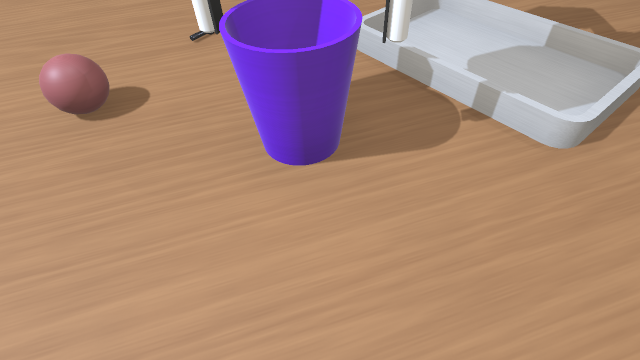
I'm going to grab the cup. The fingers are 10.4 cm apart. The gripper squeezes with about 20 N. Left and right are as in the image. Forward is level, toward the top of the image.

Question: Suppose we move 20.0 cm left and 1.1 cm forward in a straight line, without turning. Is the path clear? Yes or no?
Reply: No
